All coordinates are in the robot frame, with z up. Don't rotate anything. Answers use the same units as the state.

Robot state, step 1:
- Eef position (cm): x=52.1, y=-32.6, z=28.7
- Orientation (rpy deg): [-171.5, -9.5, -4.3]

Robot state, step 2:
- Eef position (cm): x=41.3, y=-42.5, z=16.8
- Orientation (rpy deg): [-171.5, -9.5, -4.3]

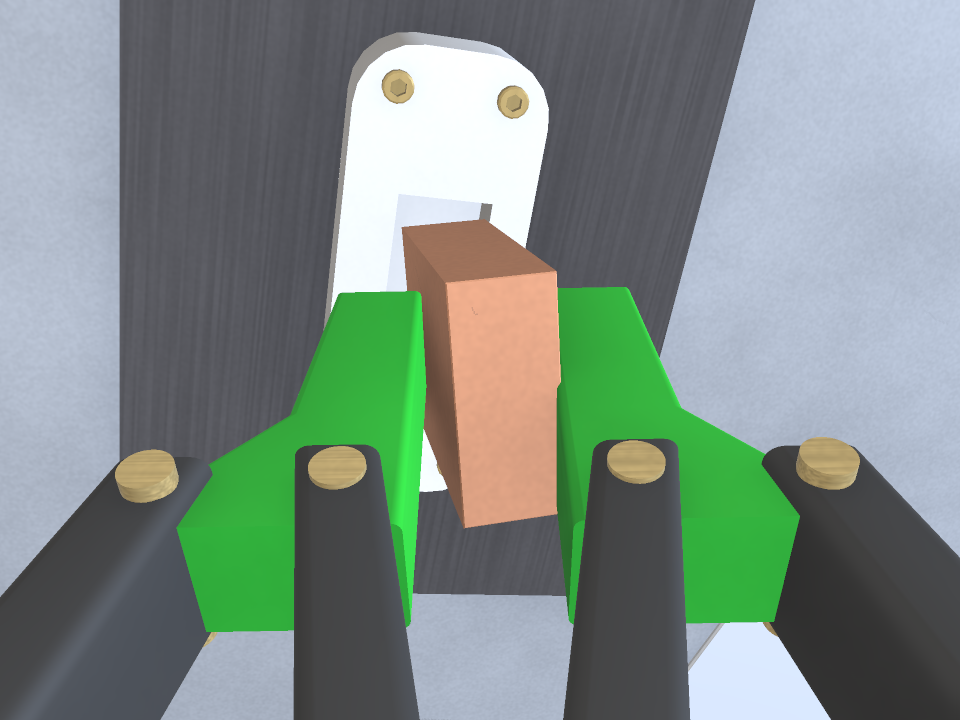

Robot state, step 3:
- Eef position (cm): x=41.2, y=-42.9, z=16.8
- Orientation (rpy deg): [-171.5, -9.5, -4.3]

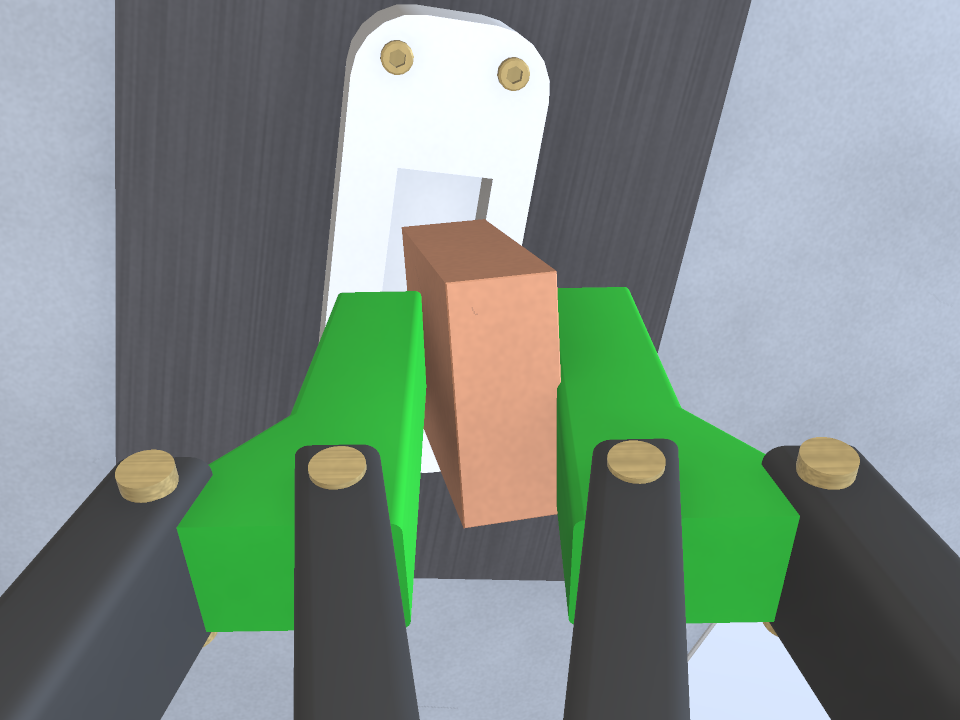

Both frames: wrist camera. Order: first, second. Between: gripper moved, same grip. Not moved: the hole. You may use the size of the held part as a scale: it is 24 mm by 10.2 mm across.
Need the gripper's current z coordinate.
16.8
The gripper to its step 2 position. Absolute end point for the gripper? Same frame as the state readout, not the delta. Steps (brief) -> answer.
Now at x=41.2, y=-42.9, z=16.8
Move by x=0.1, y=0.4, z=0.0
x: 41.2 + 0.1 = 41.3
y: -42.9 + 0.4 = -42.5
z: 16.8 + 0.0 = 16.8
Answer: x=41.3, y=-42.5, z=16.8
